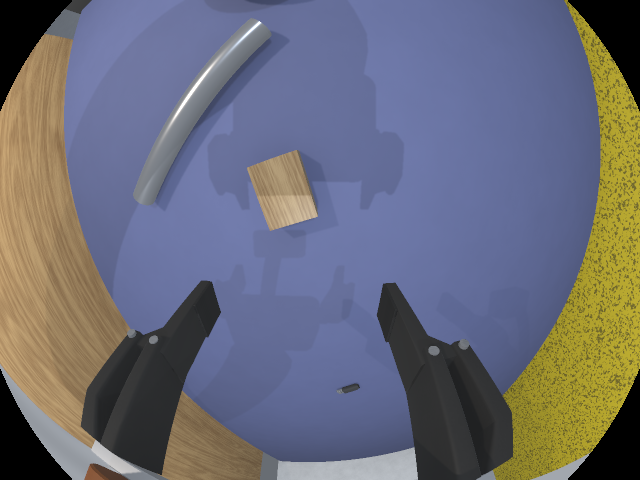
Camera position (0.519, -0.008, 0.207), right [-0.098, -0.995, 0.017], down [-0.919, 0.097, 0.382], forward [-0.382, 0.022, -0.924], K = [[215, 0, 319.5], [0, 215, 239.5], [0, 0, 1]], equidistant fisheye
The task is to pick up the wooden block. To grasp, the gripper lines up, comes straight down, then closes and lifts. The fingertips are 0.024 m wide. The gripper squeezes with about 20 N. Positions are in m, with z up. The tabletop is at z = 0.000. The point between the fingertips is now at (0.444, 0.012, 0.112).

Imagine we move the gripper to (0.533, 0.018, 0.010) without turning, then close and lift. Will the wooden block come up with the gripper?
No

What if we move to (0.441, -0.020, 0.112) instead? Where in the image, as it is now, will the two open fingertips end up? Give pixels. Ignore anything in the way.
(267, 300) and (428, 295)

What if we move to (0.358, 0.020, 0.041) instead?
(261, 321) and (351, 322)

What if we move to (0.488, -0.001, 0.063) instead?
(243, 203) and (380, 203)

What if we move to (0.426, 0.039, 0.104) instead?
(198, 310) and (334, 318)
